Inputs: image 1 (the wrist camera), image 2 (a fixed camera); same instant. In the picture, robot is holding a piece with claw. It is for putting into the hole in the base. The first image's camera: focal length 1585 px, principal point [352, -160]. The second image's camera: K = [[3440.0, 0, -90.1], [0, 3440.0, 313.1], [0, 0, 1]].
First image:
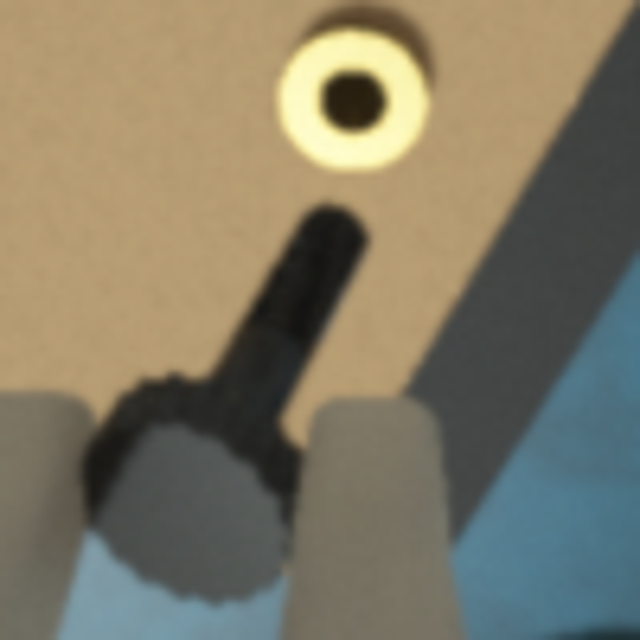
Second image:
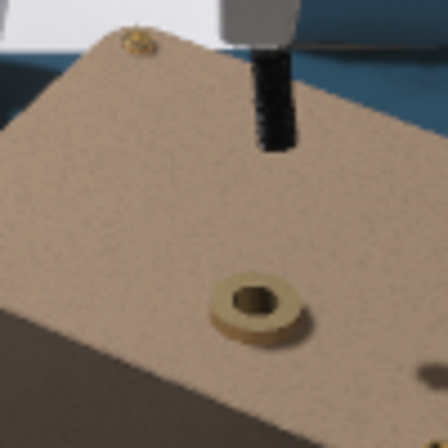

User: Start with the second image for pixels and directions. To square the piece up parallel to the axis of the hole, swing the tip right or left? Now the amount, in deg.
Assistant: left, 10°
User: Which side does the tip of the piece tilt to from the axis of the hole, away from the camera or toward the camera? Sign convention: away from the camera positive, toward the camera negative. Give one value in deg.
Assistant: -15
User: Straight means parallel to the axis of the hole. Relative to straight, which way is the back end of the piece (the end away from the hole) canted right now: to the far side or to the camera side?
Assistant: Far side
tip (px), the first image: [335, 233]
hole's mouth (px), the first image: [353, 101]
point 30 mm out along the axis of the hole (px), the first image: [329, 285]
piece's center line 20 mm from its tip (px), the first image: [215, 450]
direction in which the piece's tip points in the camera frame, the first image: [0.31, -0.37, 0.88]
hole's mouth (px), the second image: [255, 301]
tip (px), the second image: [278, 145]
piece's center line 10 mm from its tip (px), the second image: [271, 67]
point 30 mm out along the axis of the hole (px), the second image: [275, 108]
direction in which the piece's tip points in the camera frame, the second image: [0.13, 0.91, 0.40]
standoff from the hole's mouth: 25 mm
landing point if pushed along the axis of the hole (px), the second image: [261, 301]
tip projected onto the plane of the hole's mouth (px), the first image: [354, 92]
